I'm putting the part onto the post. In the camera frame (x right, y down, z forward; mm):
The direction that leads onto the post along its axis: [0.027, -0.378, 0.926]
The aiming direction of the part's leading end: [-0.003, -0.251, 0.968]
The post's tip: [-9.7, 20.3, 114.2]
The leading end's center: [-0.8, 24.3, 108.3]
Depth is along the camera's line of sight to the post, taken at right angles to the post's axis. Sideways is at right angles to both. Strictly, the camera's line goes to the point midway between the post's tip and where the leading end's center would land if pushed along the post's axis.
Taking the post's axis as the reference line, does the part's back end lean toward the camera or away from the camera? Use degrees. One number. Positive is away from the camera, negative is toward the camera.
-8
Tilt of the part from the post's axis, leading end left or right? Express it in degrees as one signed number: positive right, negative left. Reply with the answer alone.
-1
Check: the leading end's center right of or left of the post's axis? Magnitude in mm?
9 mm right
